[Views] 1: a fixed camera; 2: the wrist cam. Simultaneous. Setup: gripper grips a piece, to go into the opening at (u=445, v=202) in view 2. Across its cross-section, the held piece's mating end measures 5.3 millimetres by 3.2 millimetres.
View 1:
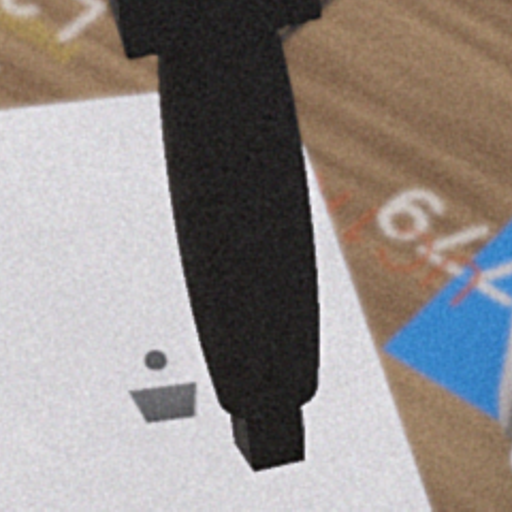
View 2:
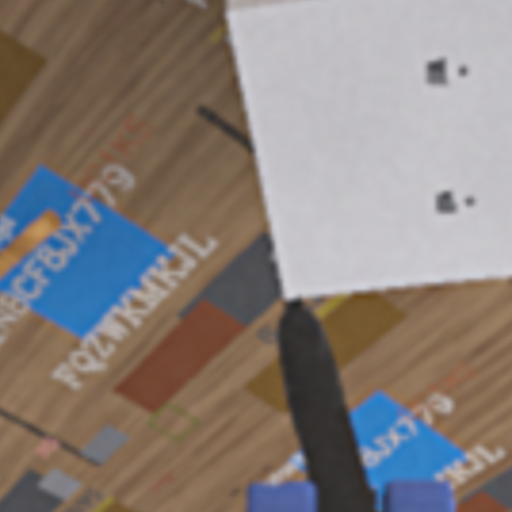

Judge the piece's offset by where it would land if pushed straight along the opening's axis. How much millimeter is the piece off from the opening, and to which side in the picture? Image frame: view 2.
30.0 mm to the left
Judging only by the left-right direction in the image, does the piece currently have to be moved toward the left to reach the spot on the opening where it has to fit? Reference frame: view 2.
No
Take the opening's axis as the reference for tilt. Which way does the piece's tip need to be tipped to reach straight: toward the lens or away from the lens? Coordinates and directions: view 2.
Toward the lens, by 8°.
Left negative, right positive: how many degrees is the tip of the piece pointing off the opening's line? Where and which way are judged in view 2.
-7°
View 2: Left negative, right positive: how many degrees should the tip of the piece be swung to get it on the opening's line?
7°
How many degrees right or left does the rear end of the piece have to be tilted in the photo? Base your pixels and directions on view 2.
7° left.
